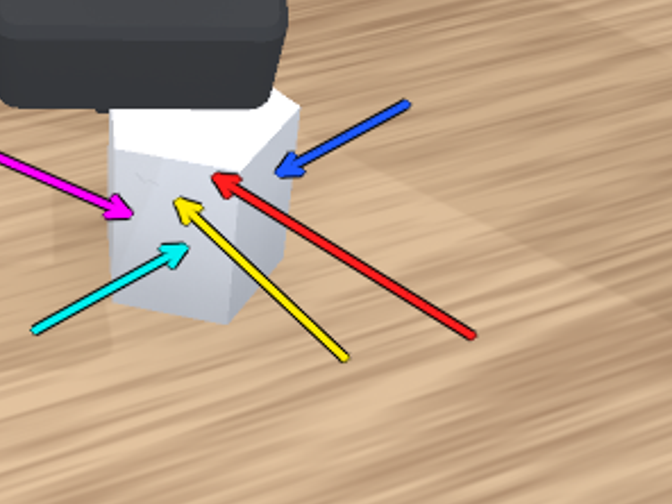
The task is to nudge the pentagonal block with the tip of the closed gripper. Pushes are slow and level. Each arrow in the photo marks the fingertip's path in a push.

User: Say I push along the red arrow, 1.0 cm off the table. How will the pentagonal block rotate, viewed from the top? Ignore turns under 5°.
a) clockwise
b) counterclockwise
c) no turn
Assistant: b
